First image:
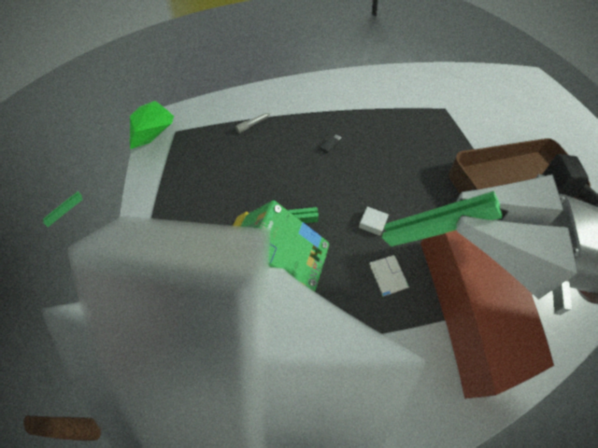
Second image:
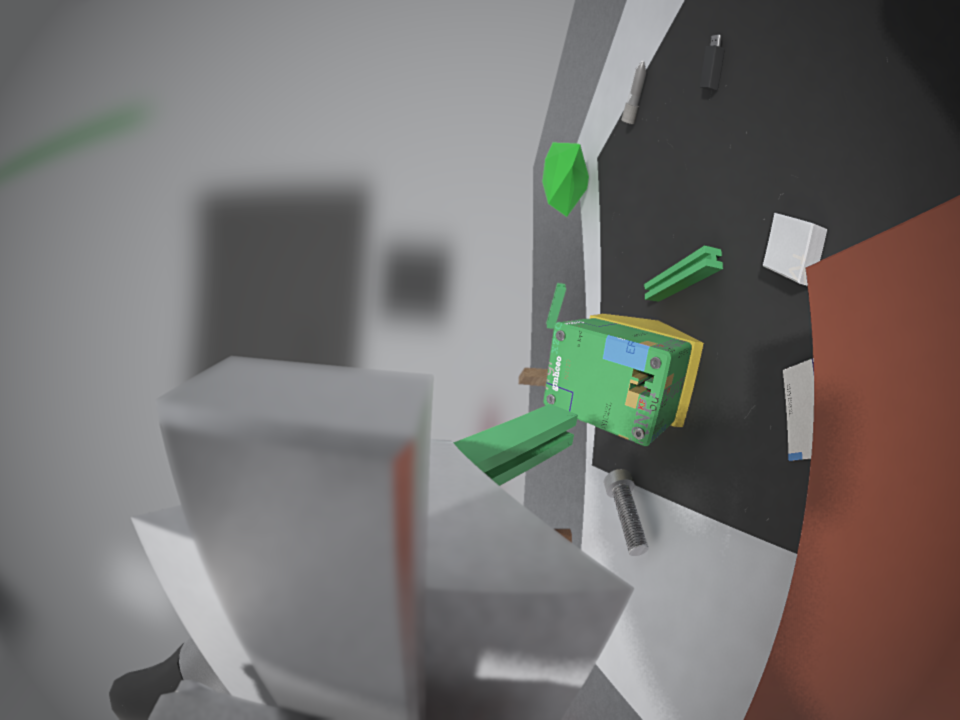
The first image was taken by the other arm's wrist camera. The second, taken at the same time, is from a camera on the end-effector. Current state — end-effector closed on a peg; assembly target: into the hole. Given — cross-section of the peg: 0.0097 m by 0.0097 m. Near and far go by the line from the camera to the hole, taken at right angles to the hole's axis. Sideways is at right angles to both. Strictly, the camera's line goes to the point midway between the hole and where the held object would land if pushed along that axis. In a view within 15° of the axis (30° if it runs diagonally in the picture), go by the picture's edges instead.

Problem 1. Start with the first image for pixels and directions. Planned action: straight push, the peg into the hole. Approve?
Yes. It's lined up and straight, so guide it straight in.

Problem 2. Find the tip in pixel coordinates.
(387, 235)

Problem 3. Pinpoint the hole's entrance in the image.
(316, 253)

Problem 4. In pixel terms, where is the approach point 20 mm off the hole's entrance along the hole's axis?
(335, 248)

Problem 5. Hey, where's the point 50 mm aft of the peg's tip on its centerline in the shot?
(466, 213)

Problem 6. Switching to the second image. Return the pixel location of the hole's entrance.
(641, 382)

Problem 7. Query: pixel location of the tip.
(561, 424)

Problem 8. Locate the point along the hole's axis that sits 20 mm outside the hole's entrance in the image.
(622, 393)

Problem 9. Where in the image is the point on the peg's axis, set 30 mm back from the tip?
(492, 457)

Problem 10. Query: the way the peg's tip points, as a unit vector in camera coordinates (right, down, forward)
[0.70, -0.15, 0.70]

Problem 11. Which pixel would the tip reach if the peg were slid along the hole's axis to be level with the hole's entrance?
(641, 383)

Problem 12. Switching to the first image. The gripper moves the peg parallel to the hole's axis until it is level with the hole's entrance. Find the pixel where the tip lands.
(316, 253)
